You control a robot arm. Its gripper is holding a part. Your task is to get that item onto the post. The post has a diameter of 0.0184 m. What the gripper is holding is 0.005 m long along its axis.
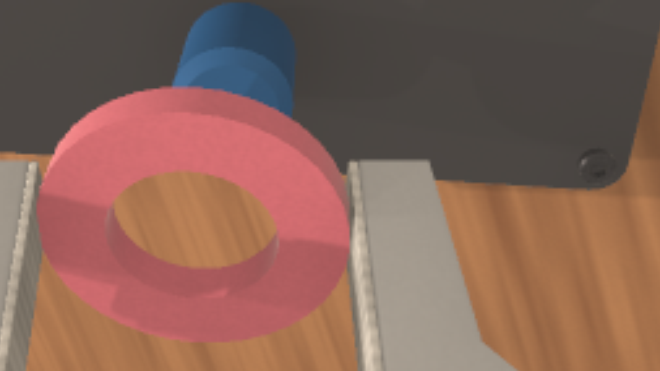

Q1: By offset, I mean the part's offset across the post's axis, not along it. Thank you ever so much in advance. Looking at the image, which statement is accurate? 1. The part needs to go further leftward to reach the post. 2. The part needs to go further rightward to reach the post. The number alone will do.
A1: 2
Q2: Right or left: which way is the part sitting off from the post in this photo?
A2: left
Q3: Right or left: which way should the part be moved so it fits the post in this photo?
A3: right
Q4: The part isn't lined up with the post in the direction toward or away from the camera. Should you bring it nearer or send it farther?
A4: Farther
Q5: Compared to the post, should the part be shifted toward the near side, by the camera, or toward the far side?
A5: Toward the far side, 1.4 mm.
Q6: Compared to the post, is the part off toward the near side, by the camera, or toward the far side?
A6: Toward the near side, 1.4 mm.
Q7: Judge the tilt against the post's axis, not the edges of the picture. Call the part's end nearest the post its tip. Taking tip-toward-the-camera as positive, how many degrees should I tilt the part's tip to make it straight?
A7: -8 degrees
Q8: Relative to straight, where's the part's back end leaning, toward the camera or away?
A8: It's leaning away from the camera.
